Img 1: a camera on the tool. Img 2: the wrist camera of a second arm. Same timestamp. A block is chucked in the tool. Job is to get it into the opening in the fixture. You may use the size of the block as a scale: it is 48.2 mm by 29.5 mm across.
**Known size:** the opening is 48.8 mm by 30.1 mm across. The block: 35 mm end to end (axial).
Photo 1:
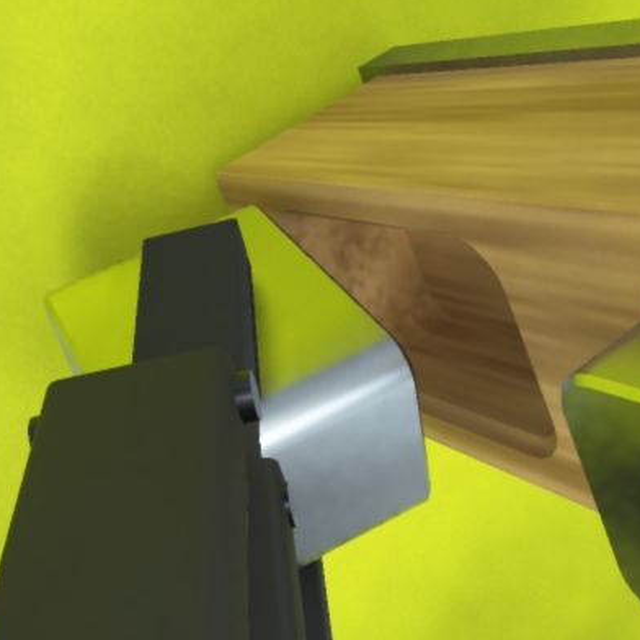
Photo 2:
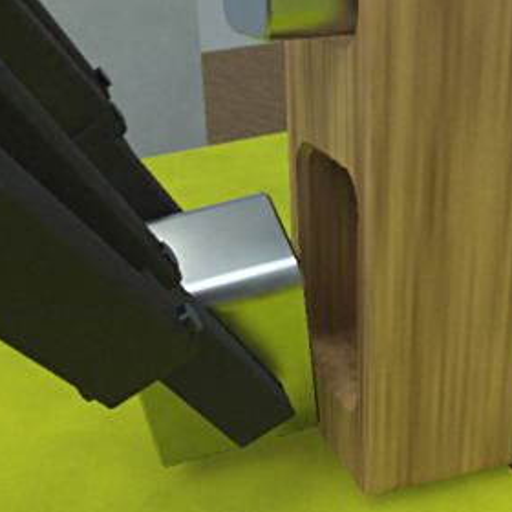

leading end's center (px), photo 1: [336, 343]
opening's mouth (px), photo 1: [401, 324]
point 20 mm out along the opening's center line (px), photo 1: [291, 400]
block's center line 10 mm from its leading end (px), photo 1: [276, 371]
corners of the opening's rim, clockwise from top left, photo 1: [277, 218], [479, 251], [555, 455], [347, 374]
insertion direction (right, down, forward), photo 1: [0.79, -0.52, 0.31]
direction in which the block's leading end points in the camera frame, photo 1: [0.89, -0.41, 0.21]
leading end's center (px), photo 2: [294, 312]
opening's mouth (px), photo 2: [325, 276]
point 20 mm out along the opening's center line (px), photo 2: [234, 291]
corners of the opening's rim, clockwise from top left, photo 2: [298, 145], [353, 181], [353, 411], [304, 349]
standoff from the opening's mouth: 7 mm
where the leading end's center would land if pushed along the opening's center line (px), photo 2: [326, 306]
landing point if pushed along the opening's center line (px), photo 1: [374, 317]
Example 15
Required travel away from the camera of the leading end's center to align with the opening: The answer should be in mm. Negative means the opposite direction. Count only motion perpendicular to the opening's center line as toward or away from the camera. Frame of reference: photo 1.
-6
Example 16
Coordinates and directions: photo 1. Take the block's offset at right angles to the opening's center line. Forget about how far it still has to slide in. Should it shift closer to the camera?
Yes
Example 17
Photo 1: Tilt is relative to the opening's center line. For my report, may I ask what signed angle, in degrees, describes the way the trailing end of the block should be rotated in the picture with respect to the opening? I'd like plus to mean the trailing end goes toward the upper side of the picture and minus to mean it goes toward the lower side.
-9°
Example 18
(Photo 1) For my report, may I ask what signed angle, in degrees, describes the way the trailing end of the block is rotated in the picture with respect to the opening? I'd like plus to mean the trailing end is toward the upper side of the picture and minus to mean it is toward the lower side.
+9°
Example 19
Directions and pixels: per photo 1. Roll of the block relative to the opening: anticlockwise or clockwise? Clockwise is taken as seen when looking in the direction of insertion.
clockwise
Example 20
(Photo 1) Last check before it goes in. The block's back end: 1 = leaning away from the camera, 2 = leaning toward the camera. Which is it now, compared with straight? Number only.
1
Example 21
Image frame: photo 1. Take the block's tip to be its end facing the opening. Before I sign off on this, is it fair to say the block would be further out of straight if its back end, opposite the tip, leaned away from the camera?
Yes
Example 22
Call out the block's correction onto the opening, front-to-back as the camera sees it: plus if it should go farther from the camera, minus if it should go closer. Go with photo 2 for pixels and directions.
-3 mm
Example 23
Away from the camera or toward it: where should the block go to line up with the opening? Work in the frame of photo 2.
Toward it
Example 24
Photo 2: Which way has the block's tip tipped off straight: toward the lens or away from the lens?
Toward the lens, by 9°.
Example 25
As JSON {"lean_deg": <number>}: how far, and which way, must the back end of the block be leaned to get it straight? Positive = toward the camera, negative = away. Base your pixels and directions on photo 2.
{"lean_deg": 9}
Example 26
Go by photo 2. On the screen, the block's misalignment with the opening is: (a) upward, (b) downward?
(b) downward
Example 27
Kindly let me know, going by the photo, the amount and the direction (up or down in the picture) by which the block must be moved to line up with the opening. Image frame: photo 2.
Up, 6 mm
